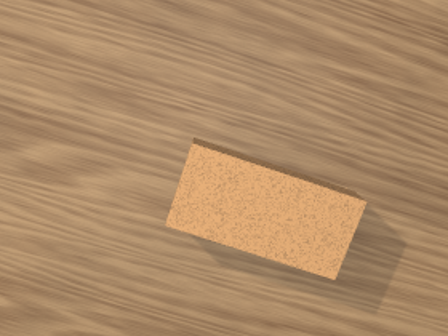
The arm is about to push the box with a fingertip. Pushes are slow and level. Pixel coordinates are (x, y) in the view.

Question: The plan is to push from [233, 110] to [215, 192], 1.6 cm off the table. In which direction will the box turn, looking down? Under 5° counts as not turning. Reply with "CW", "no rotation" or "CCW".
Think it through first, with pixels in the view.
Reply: In the view, it goes mostly down.
The center of mass is at [263, 207].
The push's line passes left of the center of mass.
Pushing down, left of the center of mass, turns it counterclockwise.
Answer: CCW
